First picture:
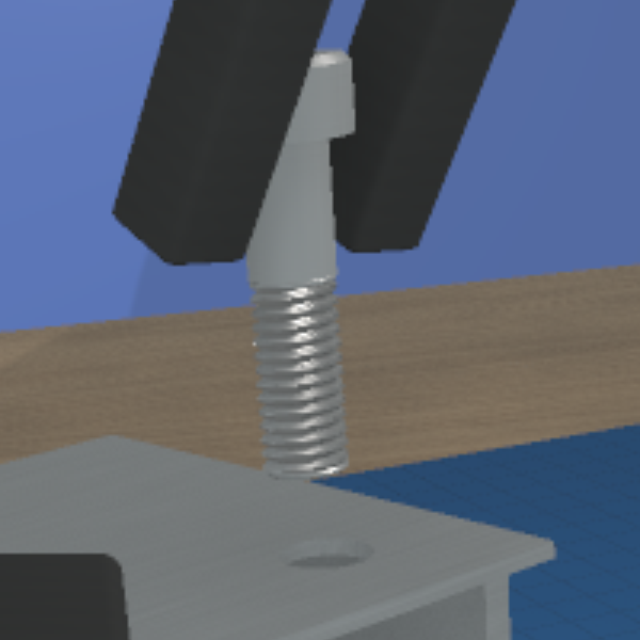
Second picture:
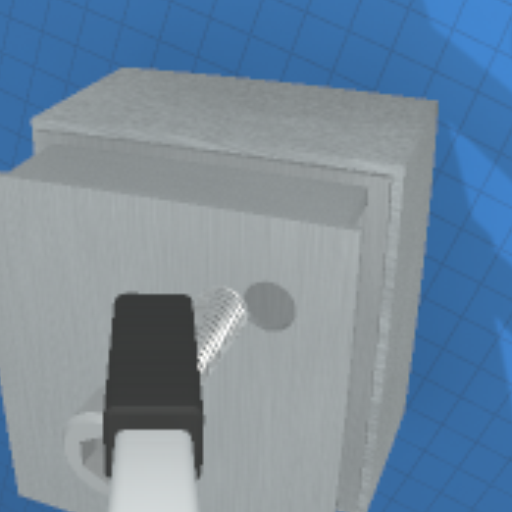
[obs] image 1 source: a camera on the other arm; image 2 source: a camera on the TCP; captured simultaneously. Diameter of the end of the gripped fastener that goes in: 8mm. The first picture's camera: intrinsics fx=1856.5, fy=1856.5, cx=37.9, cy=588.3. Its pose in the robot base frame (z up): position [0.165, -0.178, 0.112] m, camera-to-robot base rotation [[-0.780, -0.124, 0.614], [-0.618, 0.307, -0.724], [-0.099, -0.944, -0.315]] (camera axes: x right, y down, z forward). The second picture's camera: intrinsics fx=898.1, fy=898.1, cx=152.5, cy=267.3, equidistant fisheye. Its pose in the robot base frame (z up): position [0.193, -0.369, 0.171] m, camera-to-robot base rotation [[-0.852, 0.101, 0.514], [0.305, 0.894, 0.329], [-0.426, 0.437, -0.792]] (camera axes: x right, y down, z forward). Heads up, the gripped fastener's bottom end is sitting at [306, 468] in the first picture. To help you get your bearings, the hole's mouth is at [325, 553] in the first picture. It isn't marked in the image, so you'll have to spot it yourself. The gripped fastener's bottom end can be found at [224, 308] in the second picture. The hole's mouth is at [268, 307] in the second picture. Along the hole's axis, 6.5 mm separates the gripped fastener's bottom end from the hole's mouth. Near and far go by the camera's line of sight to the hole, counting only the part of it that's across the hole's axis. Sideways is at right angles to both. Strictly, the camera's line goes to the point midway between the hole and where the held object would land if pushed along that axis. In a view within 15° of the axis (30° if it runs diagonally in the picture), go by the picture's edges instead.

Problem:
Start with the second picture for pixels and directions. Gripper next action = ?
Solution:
Shift the gripped fastener 5.2 mm right. Then guide it straight in.
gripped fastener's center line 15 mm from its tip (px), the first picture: [294, 305]
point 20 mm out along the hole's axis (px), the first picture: [314, 332]
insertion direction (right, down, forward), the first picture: [0.10, 0.94, 0.32]
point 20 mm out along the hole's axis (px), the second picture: [219, 378]
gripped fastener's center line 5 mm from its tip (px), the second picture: [210, 325]
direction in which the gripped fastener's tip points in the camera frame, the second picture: [0.43, -0.45, 0.78]
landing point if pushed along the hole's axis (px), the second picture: [240, 287]
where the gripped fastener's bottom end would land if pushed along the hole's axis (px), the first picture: [310, 537]
